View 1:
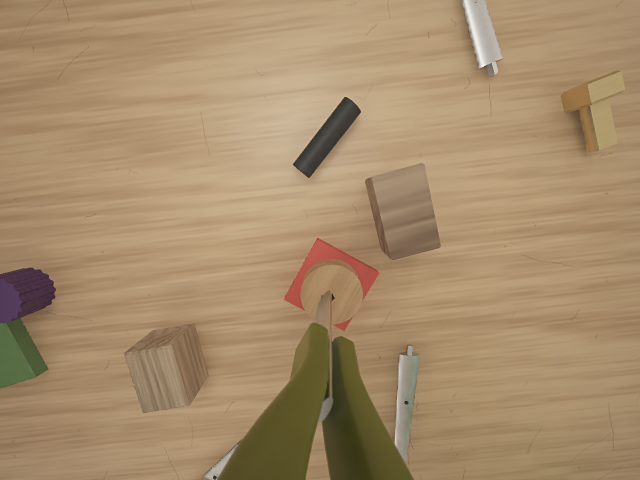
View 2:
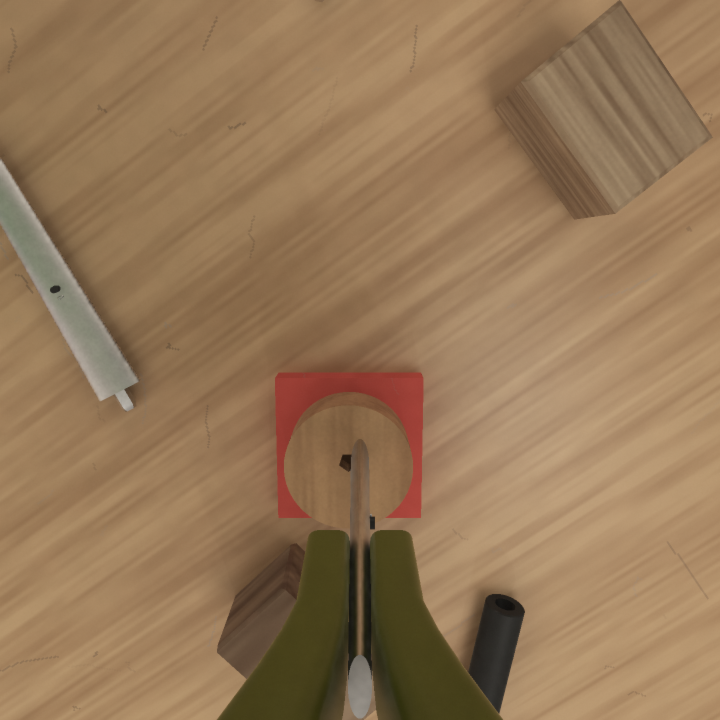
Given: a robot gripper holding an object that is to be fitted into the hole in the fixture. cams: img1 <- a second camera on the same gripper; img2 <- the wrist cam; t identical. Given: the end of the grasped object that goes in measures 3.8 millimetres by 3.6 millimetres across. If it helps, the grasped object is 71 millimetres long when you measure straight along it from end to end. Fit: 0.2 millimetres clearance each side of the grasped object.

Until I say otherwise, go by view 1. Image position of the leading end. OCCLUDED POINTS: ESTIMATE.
(324, 297)
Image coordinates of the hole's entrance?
(330, 297)
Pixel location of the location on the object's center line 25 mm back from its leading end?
(323, 320)
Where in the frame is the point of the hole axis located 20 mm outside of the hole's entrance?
(331, 315)
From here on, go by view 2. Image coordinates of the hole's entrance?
(348, 462)
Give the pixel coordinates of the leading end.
(359, 457)
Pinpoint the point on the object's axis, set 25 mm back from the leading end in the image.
(359, 504)
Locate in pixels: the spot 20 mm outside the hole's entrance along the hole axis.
(346, 499)
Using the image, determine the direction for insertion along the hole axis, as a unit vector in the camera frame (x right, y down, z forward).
[0.00, -0.18, 0.98]
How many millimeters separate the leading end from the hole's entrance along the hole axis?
0.1 mm
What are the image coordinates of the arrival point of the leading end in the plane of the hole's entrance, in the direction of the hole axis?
(359, 456)
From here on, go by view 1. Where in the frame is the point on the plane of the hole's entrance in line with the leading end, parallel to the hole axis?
(324, 297)
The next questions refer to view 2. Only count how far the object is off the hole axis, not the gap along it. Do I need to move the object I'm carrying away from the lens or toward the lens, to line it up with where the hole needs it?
I need to move it away from the lens.
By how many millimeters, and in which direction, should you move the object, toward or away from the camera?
1.3 mm away from the camera
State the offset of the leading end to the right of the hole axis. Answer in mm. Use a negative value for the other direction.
2.5
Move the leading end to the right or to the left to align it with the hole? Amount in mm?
2.5 mm left
